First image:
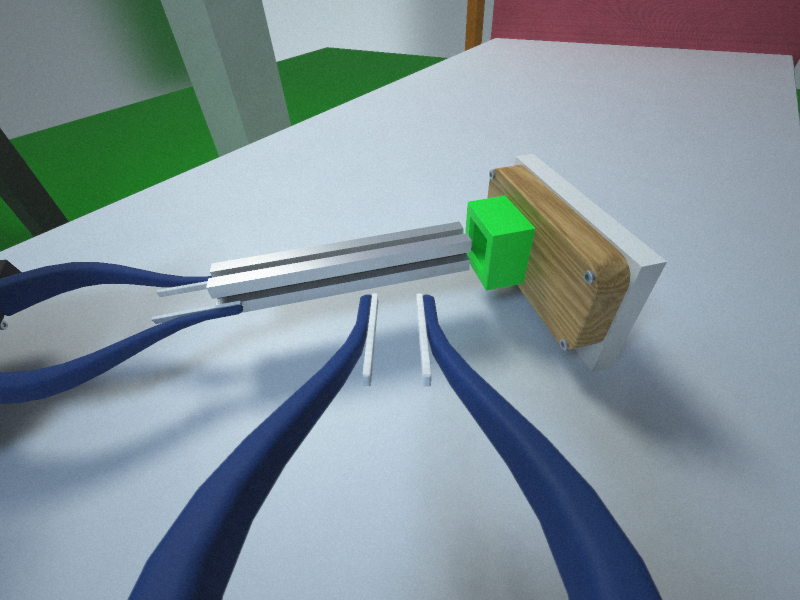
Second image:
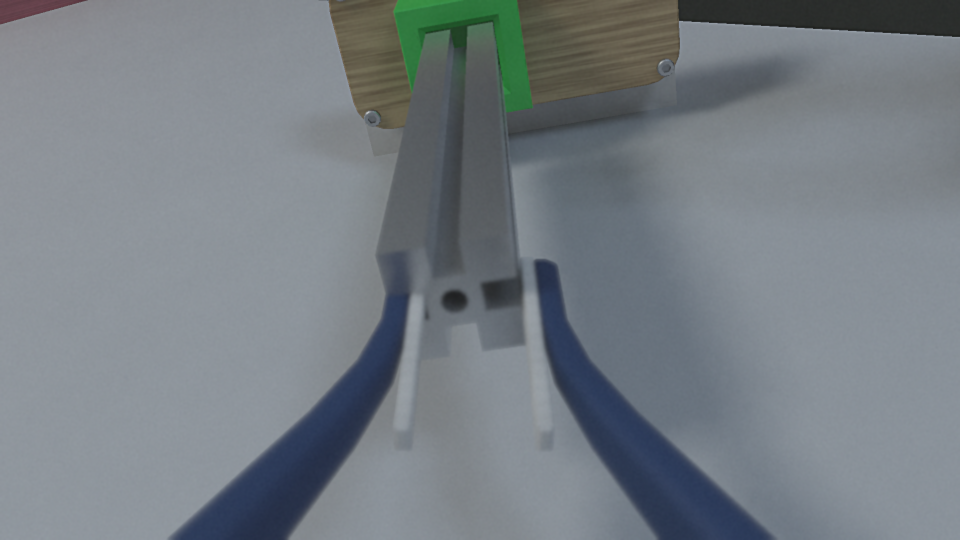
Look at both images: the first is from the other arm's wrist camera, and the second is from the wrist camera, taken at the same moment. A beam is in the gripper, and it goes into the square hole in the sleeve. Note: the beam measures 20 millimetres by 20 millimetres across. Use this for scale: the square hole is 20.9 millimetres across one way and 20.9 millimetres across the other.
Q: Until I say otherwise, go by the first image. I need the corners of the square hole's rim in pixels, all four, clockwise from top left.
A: (471, 220), (485, 240), (481, 271), (468, 250)
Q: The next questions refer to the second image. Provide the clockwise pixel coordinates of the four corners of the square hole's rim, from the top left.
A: (425, 33), (493, 21), (504, 88), (438, 99)
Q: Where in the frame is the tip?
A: (465, 61)
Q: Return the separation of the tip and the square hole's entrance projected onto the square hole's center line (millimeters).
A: 7.7
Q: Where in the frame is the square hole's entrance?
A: (465, 61)
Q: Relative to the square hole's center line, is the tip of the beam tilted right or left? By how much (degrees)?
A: 0.0°
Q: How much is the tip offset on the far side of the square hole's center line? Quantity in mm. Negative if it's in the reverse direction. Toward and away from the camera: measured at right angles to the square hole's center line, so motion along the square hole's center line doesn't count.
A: -2.1
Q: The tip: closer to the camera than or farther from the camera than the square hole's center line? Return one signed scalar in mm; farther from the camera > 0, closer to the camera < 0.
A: -2.1
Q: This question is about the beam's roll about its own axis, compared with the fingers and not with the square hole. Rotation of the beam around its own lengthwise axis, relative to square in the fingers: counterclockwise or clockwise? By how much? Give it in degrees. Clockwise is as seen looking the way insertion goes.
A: 10.4° counterclockwise
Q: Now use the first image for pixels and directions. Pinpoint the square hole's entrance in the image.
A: (476, 246)
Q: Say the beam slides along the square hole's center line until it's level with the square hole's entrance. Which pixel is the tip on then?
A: (477, 243)
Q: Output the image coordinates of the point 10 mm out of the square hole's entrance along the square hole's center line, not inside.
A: (459, 249)
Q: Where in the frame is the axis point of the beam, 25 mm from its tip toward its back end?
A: (421, 253)
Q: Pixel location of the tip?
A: (464, 245)
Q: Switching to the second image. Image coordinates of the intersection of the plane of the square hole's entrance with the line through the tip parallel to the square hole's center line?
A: (465, 54)
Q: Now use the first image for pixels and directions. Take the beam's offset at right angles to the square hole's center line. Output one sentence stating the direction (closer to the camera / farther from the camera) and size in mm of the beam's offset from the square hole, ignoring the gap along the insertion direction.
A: The beam is 1.6 mm closer to the camera.
